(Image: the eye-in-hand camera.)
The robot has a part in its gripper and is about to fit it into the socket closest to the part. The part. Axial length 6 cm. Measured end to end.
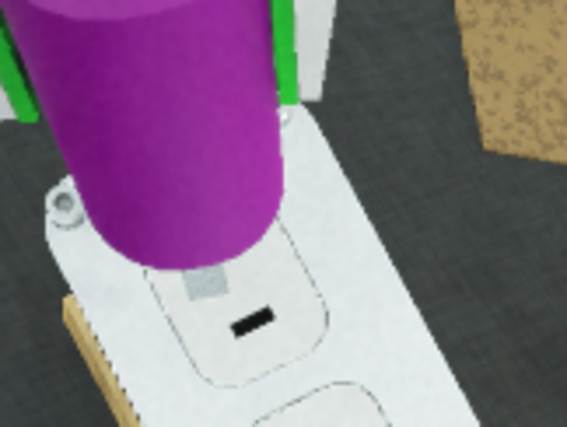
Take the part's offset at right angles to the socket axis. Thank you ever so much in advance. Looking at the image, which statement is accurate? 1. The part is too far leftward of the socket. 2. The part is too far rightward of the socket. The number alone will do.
1
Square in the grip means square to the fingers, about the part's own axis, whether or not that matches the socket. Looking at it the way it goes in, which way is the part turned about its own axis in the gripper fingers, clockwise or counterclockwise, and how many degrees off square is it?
6° counterclockwise
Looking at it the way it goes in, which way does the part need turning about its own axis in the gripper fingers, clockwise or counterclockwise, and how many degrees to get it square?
6° clockwise
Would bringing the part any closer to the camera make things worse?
Yes
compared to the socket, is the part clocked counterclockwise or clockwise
clockwise
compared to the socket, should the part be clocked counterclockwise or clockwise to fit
counterclockwise
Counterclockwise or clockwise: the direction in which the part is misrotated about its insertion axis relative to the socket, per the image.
clockwise
